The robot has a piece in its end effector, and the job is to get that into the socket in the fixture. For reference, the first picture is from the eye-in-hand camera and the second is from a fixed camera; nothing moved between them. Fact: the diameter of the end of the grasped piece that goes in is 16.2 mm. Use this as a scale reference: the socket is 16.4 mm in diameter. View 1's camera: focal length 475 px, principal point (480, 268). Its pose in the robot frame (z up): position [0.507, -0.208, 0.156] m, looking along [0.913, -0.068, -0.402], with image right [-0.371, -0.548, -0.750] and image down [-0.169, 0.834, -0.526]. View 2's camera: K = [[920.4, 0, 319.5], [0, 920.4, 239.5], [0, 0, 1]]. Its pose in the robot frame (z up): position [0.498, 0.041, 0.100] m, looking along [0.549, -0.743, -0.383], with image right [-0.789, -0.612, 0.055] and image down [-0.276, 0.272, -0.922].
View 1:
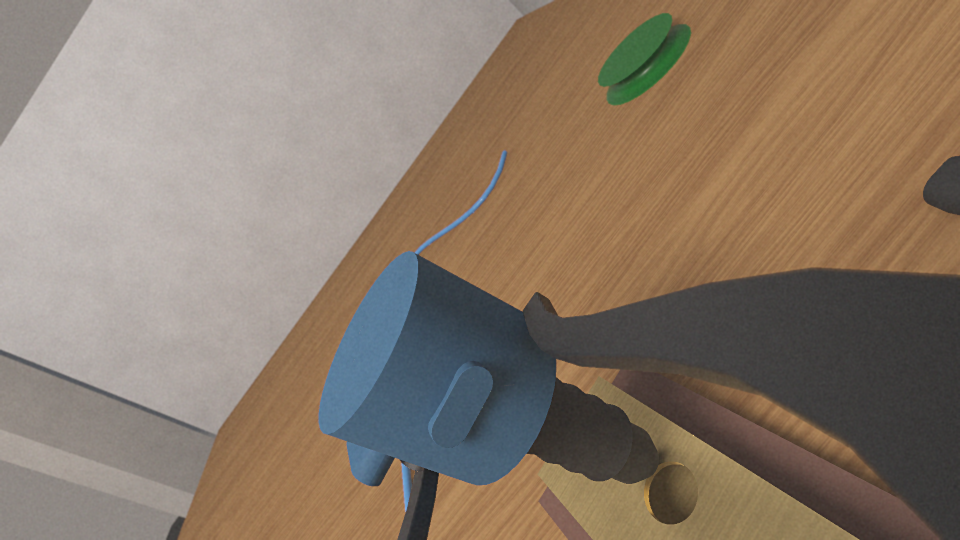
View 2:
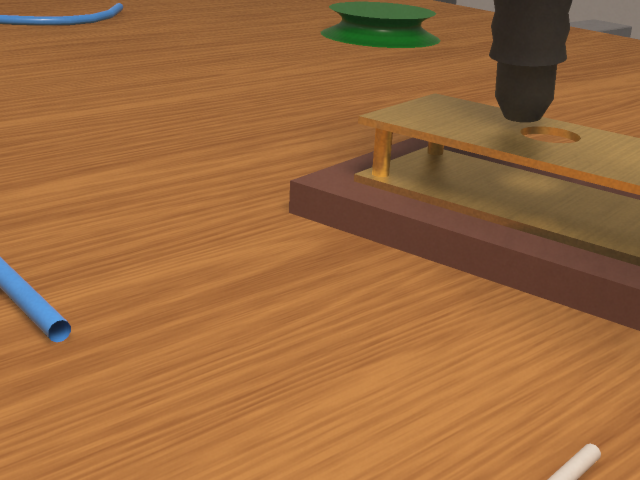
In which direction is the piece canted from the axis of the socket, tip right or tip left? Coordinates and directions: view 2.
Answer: right

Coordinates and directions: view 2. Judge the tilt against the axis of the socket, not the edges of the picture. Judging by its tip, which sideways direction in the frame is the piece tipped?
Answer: Right

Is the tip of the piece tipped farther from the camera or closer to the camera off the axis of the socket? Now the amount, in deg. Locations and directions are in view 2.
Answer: 4° farther

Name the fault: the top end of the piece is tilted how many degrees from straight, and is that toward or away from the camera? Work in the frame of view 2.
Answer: 4 degrees toward the camera

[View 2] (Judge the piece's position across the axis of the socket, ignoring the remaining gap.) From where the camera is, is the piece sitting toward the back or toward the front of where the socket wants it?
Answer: back

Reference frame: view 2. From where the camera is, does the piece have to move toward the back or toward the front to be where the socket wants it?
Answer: front

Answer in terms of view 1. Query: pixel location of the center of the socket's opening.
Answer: (669, 491)

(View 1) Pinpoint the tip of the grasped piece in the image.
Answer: (643, 460)

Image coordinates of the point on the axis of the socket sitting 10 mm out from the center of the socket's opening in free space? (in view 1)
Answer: (647, 479)

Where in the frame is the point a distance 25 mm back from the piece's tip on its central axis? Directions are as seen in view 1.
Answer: (582, 432)

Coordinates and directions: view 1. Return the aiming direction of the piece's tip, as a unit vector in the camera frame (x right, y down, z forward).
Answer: [0.80, 0.45, 0.39]

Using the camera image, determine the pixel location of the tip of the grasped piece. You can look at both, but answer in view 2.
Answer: (522, 116)

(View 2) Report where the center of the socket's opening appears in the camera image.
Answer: (550, 134)

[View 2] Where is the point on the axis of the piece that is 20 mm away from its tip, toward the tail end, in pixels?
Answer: (528, 46)

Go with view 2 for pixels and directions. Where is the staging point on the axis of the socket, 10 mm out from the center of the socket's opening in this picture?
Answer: (555, 99)

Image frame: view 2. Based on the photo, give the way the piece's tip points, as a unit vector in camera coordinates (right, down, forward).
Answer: [0.01, 0.90, 0.44]

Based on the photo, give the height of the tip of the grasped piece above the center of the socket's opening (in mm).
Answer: 3

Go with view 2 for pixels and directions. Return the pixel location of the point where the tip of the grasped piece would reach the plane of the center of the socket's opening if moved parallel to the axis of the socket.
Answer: (521, 125)

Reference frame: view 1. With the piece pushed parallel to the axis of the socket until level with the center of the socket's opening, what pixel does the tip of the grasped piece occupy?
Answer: (649, 463)

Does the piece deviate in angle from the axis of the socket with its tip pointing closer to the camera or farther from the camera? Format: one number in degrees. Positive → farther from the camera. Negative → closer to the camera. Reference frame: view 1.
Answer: -2

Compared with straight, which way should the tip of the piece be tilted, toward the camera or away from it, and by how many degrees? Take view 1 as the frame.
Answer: Away from the camera, 2°
